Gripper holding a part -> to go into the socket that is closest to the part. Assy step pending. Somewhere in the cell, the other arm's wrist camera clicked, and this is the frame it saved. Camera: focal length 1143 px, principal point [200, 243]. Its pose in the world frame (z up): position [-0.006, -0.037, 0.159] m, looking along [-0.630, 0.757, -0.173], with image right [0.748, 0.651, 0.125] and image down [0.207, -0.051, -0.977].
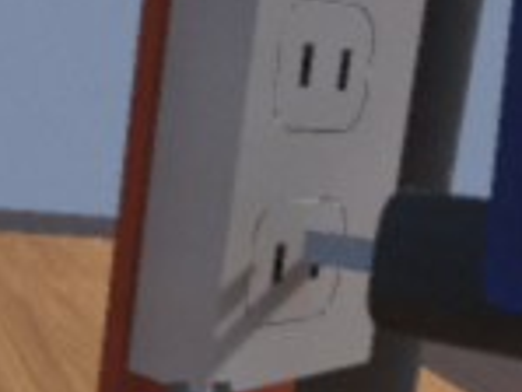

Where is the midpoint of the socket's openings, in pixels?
[298, 261]
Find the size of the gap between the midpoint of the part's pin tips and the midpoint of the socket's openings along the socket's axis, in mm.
2 mm
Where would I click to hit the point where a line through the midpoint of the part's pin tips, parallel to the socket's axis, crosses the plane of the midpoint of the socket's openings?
[308, 244]
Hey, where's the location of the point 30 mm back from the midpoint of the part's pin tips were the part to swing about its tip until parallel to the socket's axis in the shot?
[452, 281]
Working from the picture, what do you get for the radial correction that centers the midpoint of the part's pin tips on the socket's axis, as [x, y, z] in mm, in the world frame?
[0.0, -2.8, -3.3]
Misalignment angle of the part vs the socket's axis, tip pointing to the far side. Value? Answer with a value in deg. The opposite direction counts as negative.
-10
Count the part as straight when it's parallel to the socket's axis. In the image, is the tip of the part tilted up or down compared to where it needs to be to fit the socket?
down
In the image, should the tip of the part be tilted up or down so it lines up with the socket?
up
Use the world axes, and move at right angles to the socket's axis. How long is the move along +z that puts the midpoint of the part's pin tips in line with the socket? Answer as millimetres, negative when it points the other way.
-3
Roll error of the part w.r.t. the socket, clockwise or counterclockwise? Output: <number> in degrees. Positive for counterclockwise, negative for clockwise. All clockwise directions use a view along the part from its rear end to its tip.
-7
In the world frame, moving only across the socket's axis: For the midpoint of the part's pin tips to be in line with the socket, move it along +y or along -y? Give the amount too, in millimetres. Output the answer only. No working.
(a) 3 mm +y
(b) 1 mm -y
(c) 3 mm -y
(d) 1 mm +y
c
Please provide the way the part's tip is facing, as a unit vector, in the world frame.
[-0.98, -0.18, -0.05]
